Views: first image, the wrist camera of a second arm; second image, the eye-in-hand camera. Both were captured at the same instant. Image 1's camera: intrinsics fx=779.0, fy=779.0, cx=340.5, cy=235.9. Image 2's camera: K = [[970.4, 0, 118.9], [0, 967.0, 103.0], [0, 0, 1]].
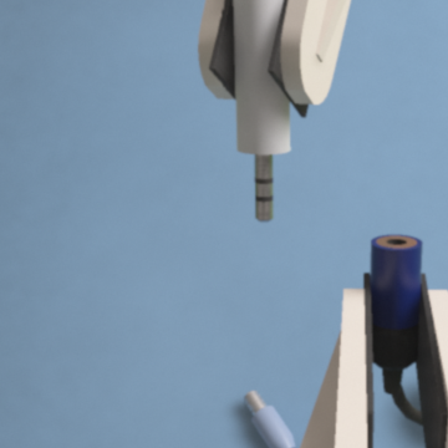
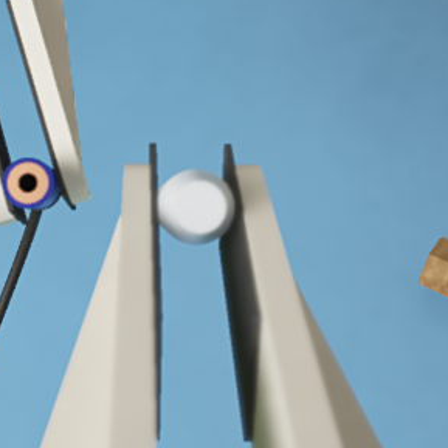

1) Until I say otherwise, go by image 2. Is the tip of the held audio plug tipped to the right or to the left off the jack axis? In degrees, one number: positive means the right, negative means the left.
0

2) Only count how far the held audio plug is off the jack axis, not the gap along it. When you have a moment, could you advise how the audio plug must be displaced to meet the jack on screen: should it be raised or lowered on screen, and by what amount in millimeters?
Raised, 4.2 mm

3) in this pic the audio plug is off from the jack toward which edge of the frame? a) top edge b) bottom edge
b
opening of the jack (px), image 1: (396, 242)
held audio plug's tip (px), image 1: (264, 220)
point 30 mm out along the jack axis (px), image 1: (402, 73)
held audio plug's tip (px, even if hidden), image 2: (181, 206)
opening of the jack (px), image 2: (27, 182)
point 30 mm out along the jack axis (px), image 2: (6, 174)
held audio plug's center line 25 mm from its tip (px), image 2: (188, 206)
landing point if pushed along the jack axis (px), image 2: (181, 206)
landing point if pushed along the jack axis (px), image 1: (264, 221)

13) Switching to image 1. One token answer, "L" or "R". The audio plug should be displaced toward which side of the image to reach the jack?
R
